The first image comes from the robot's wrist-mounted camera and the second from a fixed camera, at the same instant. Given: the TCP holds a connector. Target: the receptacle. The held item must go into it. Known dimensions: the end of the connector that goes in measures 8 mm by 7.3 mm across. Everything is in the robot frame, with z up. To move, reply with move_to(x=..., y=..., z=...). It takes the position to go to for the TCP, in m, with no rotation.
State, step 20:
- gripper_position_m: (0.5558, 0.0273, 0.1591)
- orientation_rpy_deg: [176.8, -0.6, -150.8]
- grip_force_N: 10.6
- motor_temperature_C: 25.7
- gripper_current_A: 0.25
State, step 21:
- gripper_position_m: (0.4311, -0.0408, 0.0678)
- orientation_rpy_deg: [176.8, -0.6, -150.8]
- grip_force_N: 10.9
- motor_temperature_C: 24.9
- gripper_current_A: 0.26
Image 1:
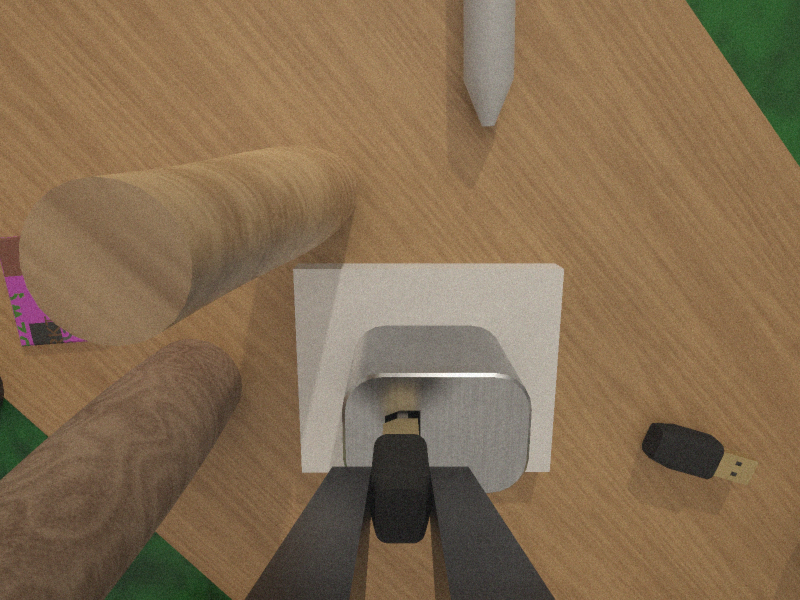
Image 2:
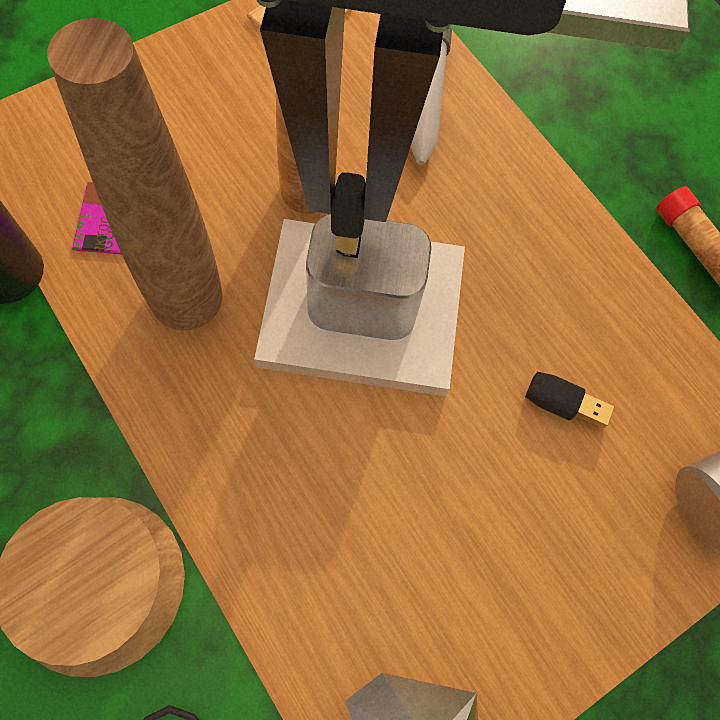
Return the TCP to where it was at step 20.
move_to(x=0.5558, y=0.0273, z=0.1591)
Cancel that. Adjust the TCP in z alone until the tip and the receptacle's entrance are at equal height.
move_to(x=0.4311, y=-0.0408, z=0.0656)
